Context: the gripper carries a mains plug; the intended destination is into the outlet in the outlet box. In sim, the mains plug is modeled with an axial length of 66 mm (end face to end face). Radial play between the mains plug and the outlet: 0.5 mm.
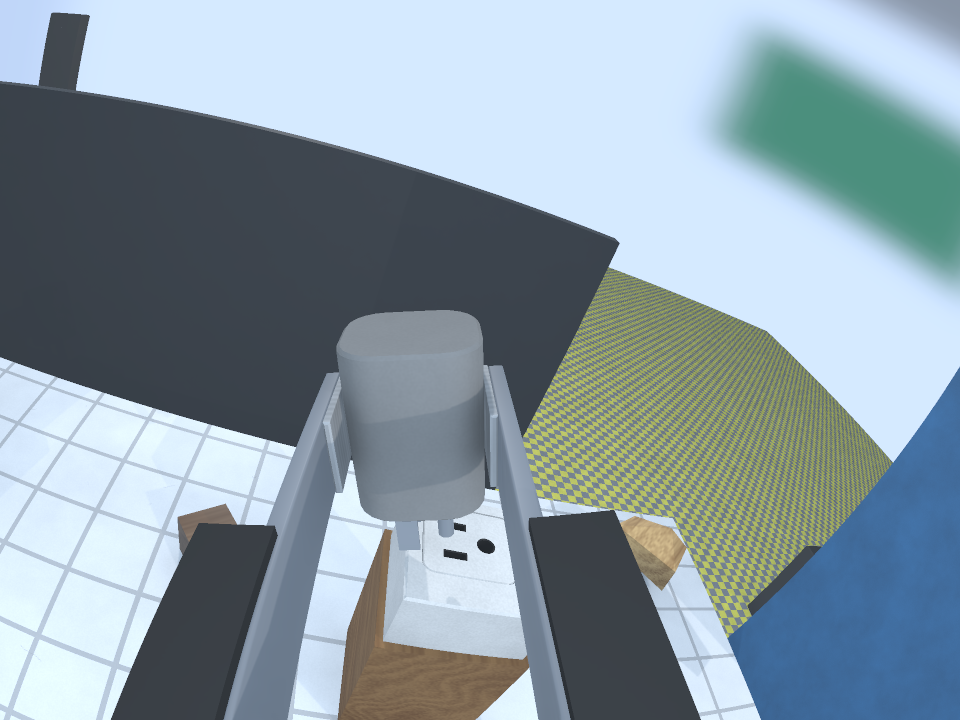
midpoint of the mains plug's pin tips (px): [427, 534]
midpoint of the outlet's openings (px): [469, 543]
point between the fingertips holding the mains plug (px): [416, 400]
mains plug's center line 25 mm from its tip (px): [421, 469]
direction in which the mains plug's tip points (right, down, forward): [0.01, 0.91, 0.41]
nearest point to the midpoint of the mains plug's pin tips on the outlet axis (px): [478, 527]
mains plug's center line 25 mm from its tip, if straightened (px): [453, 478]
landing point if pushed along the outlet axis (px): [419, 550]
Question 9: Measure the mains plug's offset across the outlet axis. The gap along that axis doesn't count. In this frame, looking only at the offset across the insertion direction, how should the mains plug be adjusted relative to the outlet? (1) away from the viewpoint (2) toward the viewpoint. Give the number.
1
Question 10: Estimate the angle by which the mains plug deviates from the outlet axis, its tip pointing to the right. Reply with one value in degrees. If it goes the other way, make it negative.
22
